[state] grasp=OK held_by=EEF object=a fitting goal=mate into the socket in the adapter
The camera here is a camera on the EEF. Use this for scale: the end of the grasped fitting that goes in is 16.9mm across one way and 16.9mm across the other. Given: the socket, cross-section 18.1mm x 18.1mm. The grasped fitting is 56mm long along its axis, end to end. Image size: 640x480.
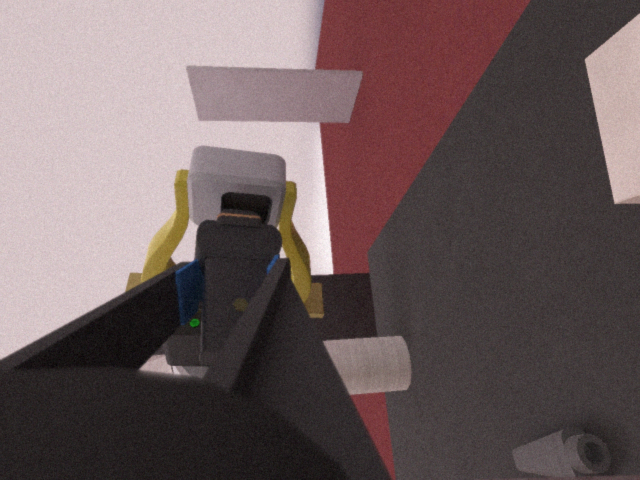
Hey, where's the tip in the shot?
[237, 220]
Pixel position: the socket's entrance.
[246, 210]
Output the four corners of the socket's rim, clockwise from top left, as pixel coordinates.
[223, 192], [271, 197], [266, 225], [222, 221]
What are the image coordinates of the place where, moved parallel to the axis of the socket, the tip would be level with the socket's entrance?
[238, 211]
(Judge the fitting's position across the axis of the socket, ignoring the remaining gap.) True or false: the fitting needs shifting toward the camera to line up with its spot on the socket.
True
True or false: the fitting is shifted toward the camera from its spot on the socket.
False
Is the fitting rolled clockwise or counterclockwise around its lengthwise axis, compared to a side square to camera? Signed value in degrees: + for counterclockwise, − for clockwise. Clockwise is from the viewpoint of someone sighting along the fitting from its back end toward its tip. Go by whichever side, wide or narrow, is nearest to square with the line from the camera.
-8
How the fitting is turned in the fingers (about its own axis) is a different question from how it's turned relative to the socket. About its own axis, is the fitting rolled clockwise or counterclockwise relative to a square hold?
clockwise
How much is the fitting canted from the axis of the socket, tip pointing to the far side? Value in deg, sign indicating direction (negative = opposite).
0
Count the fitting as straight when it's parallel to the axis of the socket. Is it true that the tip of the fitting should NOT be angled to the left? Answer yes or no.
yes
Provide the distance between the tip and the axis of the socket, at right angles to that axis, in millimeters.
3 mm
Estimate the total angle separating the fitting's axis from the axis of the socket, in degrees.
4°
